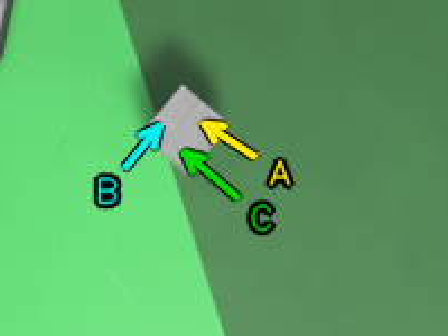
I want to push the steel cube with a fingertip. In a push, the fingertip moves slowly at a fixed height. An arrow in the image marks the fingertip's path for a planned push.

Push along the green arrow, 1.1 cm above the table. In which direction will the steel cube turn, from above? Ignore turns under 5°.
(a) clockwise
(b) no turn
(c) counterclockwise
a
